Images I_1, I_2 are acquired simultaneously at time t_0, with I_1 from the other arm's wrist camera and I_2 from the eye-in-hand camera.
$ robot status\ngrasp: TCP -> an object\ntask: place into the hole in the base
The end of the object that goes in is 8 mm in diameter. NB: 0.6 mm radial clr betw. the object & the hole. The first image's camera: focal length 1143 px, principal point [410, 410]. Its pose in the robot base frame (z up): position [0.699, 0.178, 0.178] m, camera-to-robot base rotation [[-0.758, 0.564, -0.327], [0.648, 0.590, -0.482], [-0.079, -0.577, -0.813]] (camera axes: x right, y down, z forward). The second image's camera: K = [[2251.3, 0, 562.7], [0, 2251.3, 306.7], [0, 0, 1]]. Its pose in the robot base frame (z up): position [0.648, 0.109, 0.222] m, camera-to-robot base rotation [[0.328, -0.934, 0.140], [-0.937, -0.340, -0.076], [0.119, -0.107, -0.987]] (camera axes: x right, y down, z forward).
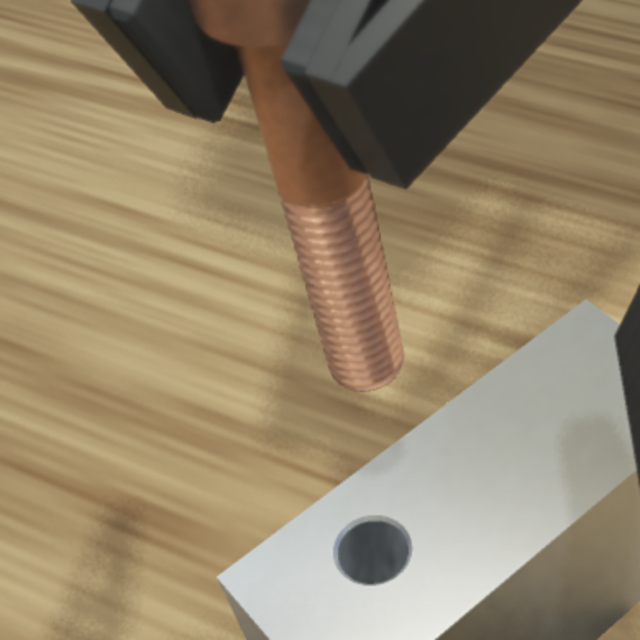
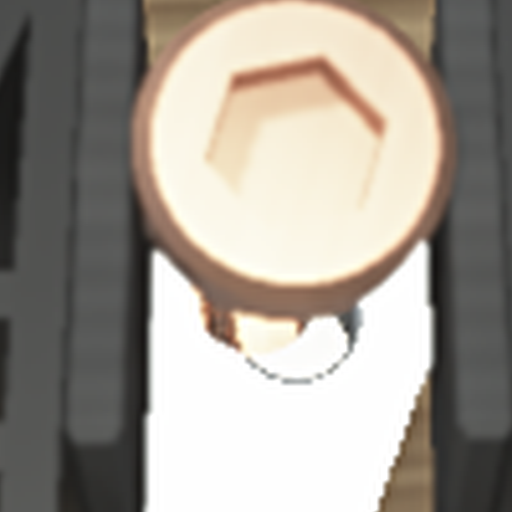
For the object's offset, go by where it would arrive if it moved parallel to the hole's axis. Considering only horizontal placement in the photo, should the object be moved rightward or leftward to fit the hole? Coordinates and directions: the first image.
It should be moved leftward.
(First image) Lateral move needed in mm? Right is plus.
-3.5 mm
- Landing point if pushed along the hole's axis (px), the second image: [261, 347]
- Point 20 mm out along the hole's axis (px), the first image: [354, 465]
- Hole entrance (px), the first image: [372, 549]
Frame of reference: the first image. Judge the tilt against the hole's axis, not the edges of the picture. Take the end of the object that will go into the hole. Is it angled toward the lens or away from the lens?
Toward the lens
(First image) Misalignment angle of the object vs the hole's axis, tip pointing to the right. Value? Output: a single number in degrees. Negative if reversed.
2
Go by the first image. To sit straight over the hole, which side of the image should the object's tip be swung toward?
Left
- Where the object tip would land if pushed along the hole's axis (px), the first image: [399, 544]
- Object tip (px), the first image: [366, 363]
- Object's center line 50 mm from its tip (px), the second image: [296, 141]
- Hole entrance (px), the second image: [296, 317]
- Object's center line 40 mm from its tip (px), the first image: [284, 22]
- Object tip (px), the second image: [253, 290]
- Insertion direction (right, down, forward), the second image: [-0.12, 0.11, 0.99]
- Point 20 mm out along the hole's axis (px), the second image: [297, 287]
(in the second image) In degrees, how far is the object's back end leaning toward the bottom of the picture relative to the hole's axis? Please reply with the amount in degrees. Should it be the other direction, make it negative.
0
